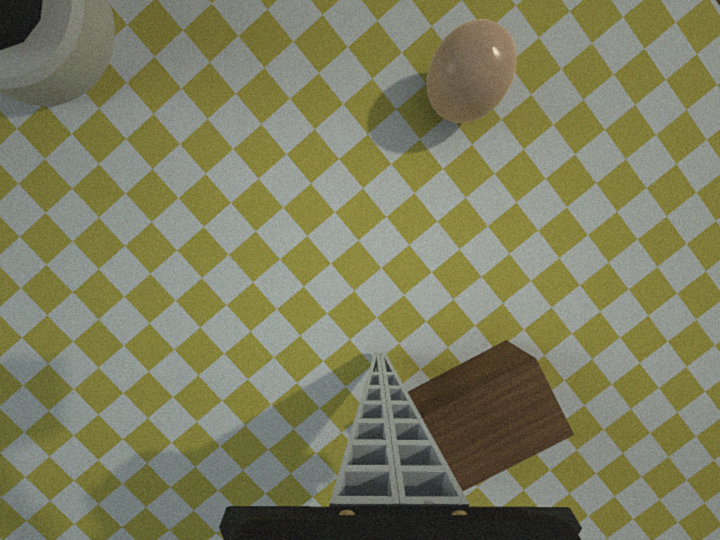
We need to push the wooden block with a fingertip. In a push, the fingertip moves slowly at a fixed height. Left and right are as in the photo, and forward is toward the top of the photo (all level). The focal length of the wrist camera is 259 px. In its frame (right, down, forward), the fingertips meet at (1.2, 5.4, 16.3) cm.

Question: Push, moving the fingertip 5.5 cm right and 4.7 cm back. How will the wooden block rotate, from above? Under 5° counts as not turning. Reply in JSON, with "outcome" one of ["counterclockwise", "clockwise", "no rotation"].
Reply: {"outcome": "counterclockwise"}

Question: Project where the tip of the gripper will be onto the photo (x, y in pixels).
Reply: (463, 426)
